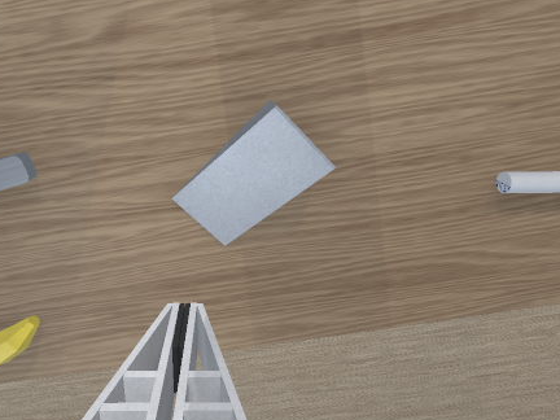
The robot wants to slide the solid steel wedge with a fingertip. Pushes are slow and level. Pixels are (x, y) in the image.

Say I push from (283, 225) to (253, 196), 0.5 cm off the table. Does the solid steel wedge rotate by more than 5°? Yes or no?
Yes
